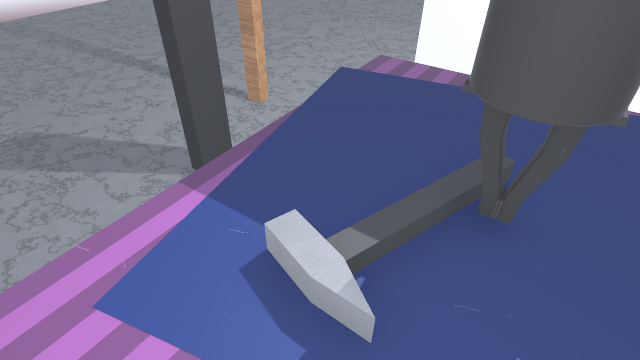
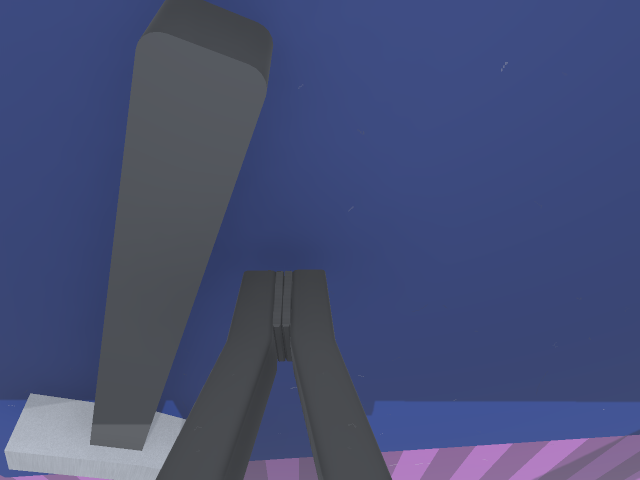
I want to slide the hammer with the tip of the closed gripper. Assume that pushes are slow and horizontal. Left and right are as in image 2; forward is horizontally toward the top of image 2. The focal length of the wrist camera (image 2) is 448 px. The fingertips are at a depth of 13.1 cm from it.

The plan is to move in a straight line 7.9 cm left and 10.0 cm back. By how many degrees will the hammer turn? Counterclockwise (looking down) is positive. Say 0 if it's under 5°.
26
